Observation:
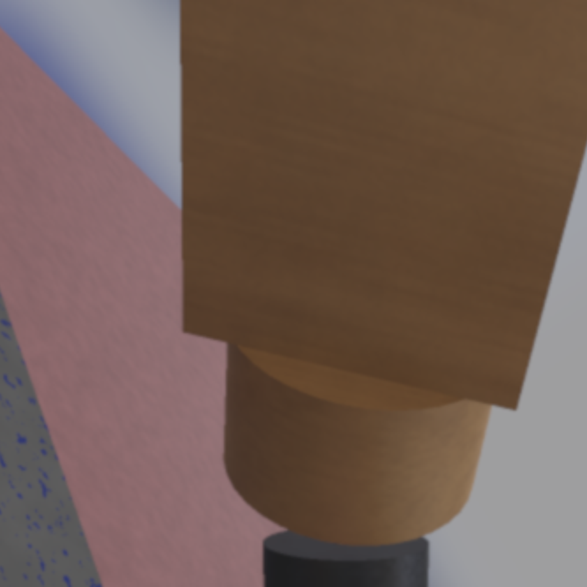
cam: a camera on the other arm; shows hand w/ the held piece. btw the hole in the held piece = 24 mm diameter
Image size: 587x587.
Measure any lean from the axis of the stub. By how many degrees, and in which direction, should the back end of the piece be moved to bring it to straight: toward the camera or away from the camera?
31°, away from the camera

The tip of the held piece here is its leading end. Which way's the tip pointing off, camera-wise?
Away from the camera.

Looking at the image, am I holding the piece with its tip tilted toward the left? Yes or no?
Yes
